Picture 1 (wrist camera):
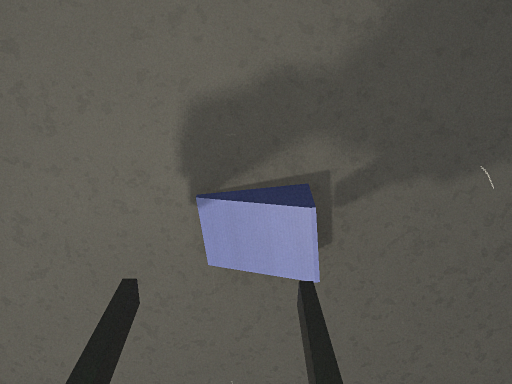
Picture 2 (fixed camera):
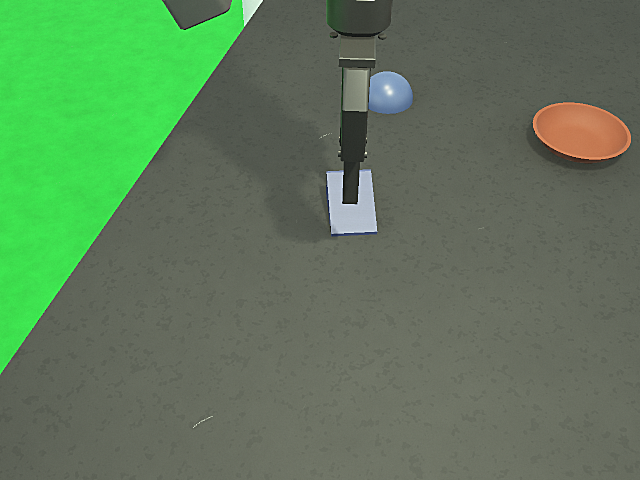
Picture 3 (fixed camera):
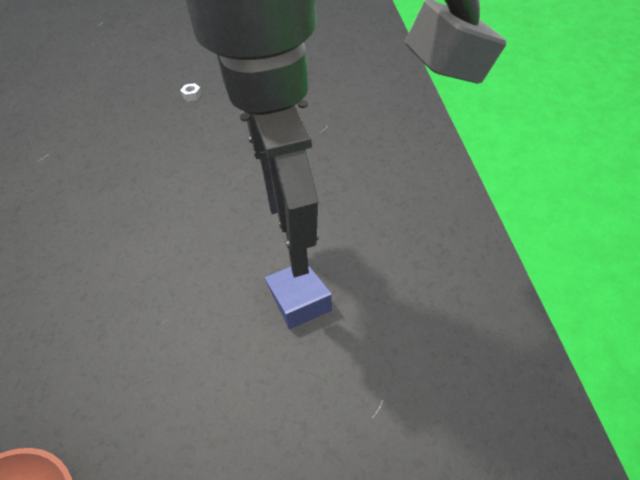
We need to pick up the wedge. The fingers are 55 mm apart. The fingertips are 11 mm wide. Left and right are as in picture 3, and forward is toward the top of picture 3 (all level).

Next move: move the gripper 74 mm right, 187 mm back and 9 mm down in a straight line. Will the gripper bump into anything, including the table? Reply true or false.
false
